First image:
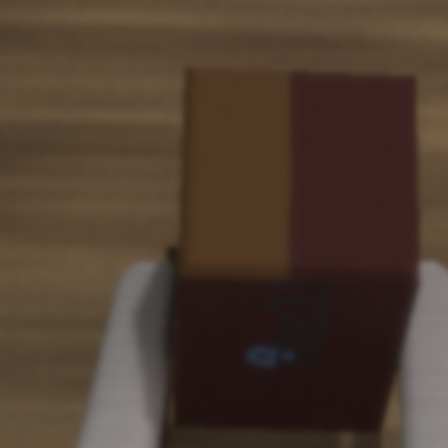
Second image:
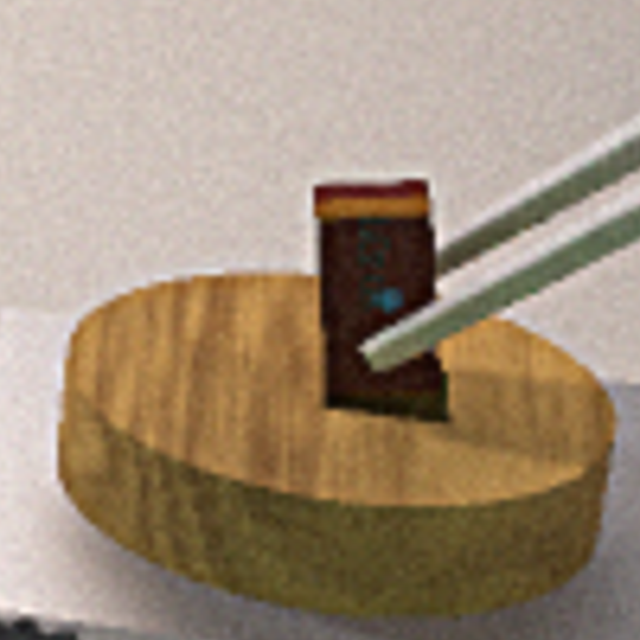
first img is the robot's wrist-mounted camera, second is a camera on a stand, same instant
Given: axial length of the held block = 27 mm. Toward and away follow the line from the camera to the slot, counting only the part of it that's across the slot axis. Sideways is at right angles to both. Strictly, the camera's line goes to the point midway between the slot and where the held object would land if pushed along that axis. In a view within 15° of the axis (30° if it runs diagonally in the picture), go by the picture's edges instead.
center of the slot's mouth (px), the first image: (272, 354)
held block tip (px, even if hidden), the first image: (278, 338)
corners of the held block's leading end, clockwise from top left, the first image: (186, 251), (370, 257), (372, 428), (181, 423)
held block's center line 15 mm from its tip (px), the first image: (289, 250)
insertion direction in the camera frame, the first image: [0.00, 0.29, 0.96]
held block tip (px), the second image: (381, 376)
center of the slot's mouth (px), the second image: (385, 390)
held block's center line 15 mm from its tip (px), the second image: (376, 277)
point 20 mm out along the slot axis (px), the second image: (402, 263)
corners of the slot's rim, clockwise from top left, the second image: (323, 357), (447, 372), (450, 424), (322, 408)
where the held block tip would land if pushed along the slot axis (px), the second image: (379, 388)
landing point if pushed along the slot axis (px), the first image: (278, 344)
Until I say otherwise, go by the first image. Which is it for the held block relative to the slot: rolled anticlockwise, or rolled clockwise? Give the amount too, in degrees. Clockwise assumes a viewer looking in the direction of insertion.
1° anticlockwise
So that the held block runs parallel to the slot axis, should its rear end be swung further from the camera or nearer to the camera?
nearer
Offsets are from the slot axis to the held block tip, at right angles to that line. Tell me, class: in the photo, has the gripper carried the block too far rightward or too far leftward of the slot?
It has carried it too far rightward.
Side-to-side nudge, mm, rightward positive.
-1 mm
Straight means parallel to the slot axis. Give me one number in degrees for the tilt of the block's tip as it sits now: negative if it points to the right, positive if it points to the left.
+6°
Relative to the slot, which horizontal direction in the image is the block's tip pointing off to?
Left
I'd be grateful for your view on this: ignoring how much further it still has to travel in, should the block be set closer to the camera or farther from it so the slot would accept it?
closer
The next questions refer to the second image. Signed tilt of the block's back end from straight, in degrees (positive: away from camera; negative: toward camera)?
+4°
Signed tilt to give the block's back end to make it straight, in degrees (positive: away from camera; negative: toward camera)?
-4°
